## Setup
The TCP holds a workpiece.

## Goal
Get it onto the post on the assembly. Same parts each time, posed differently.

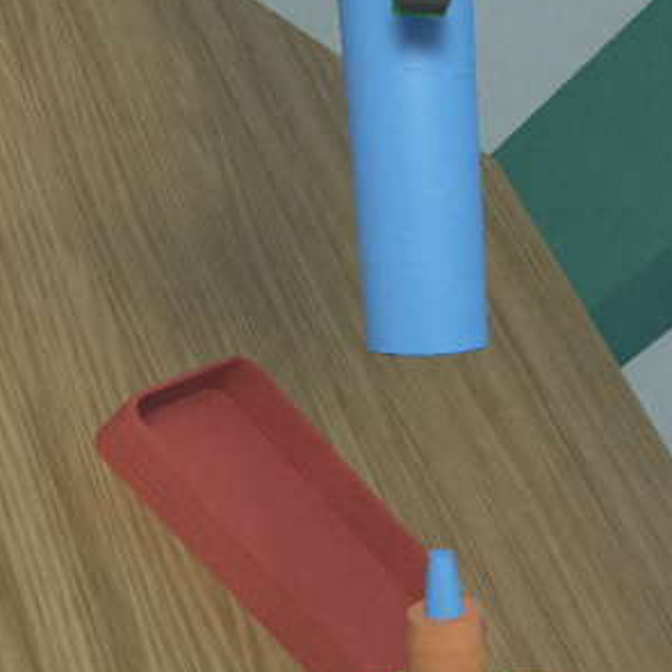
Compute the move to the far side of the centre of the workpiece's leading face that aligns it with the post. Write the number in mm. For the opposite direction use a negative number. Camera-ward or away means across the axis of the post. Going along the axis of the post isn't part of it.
0.0

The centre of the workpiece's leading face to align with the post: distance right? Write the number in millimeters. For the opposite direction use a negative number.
0.0

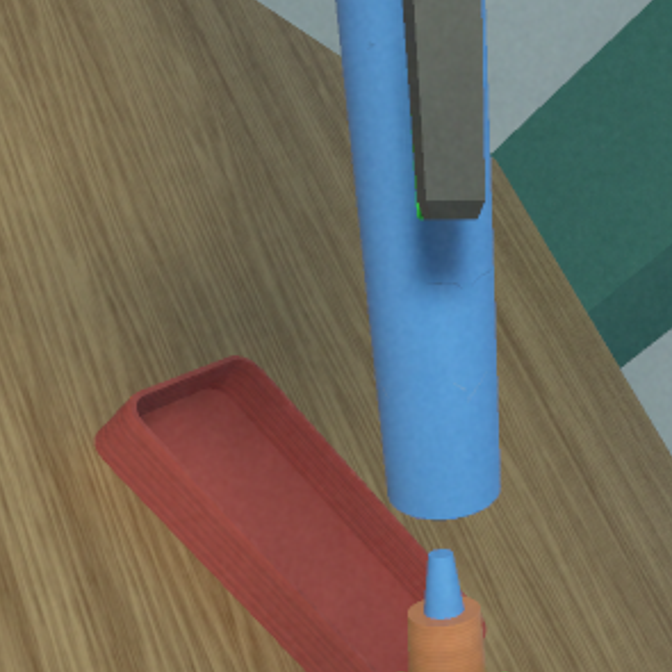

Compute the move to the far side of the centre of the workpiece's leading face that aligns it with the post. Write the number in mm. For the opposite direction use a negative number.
-2.1

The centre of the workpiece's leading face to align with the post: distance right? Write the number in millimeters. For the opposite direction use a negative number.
-1.0

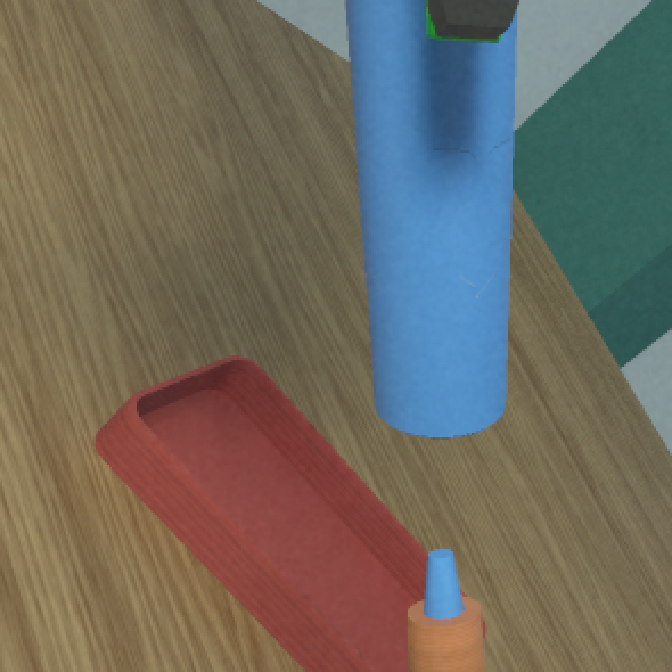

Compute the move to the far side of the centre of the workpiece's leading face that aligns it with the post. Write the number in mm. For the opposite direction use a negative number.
9.6

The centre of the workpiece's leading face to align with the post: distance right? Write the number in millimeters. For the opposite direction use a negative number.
-1.1

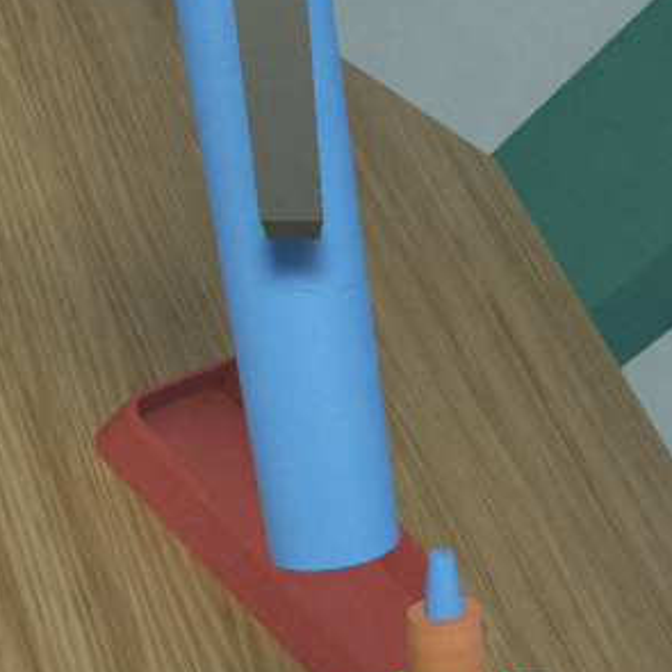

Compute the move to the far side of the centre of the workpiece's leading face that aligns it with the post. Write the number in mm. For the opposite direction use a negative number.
7.3

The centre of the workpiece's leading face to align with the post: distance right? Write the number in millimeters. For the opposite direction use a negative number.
11.6

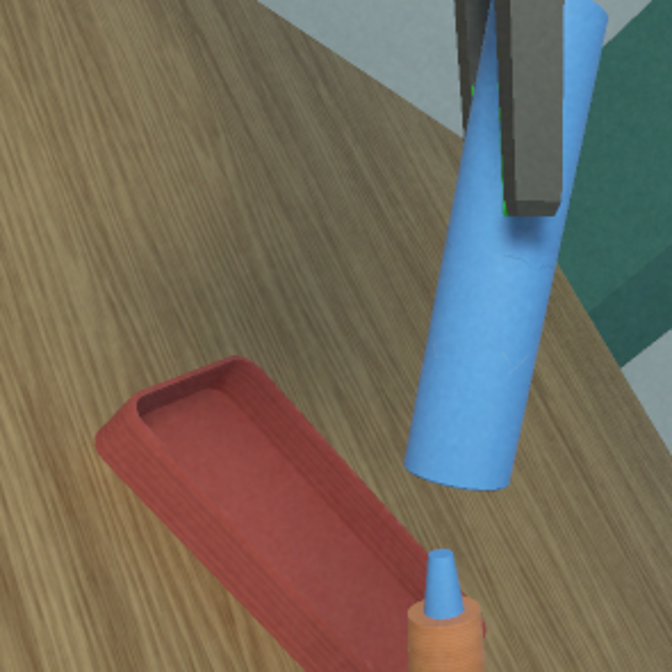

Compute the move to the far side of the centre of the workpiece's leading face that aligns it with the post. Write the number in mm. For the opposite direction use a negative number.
-7.4

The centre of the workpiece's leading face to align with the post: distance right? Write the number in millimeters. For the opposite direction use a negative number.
-2.6

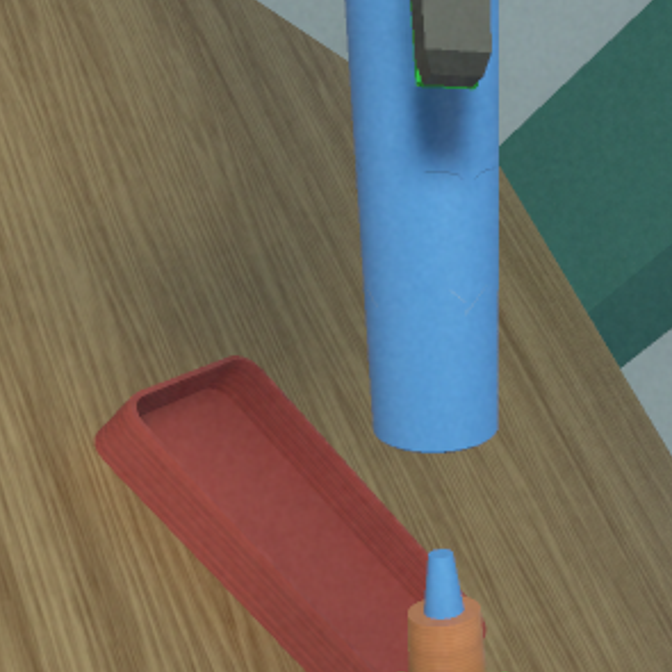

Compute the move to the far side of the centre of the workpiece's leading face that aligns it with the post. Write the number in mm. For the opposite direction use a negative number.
5.3

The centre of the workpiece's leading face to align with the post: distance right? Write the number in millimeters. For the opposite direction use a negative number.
-0.4
